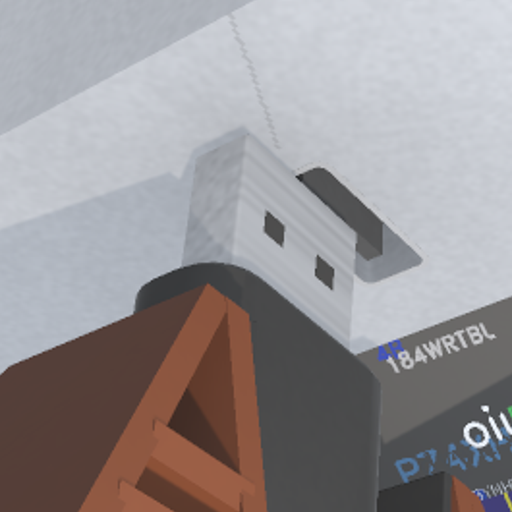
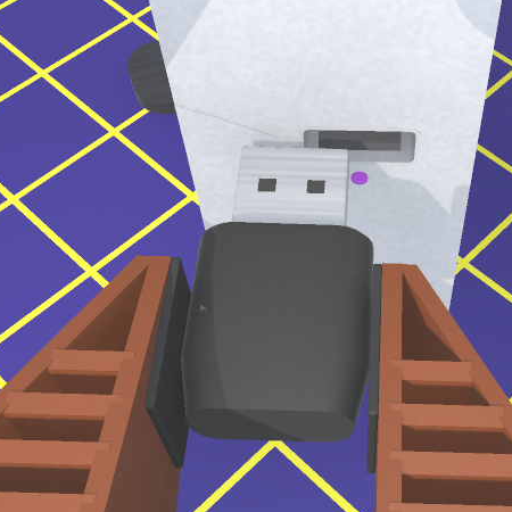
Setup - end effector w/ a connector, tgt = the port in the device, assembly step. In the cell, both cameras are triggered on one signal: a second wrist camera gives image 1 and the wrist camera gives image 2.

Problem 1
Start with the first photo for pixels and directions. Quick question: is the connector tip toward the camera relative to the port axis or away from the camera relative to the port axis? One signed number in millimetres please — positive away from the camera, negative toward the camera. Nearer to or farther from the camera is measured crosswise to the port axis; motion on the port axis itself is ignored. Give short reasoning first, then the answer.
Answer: The first photo: tip at (279, 195), port at (345, 227)
The second photo: tip at (296, 159), port at (359, 146)
Let g be the gap along the axis, d the offset away from the first photo's camera, and s the offset to the right in the first photo
s ≈ -4.7 mm
In the first photo it looks -1.9 mm out along the axis: 0.78 g + 0.62 d + 0.02 s = -1.9
In the second photo it looks -7.1 mm across the axis (right is positive): 0.78 d + 0.62 s = -7.1
Solving: g = 2.0 mm, d = -5.4 mm
Answer: -5.4

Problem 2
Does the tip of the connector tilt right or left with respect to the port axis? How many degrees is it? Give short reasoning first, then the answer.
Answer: Tip at (279, 195)
10 mm back along its center line: (267, 316)
If it were straight, that would be at (270, 317)
The difference has a component of 3.0 px left
At about 15.85 px/mm, that's 3.0 / 15.85 = 0.2 mm
Its back end leans asin(0.2 / 10) = 1° that way, so its tip points right
Answer: 1° right

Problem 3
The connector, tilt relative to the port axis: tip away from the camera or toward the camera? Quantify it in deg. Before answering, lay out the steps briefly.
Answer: If it were straight, the connector would be seen about 50° from end-on
It's seen about 50° from end-on
Its back end leans 50 - 50 = 0°
Answer: 0°

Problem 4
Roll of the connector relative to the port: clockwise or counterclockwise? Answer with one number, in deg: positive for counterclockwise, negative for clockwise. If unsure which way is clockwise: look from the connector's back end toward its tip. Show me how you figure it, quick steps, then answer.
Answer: Across its tip, its midline runs from (253, 206) to (305, 183)
Matched to the port, that would run from (253, 206) to (305, 183)
So it's rolled about 0°
Answer: 0

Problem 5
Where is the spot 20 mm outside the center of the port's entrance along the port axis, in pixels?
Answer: (335, 473)

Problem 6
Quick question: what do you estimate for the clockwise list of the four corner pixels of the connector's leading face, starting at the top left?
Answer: (194, 155), (248, 130), (358, 232), (306, 253)

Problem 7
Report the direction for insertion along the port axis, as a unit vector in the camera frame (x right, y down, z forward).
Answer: [0.00, -0.85, 0.53]

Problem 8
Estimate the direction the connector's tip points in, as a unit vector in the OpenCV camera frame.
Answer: [0.02, -0.84, 0.54]

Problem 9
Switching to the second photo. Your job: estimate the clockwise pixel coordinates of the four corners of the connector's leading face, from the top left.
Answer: (241, 144), (349, 147), (349, 173), (246, 170)

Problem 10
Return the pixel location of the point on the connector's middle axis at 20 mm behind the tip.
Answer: (282, 310)

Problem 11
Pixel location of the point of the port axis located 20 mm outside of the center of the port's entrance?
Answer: (356, 293)

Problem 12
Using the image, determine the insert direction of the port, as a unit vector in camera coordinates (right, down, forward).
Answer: [0.00, -0.84, 0.54]

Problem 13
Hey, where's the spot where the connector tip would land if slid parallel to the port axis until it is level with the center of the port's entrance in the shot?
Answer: (297, 146)

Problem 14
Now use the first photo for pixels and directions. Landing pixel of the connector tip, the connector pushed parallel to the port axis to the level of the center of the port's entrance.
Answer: (280, 173)
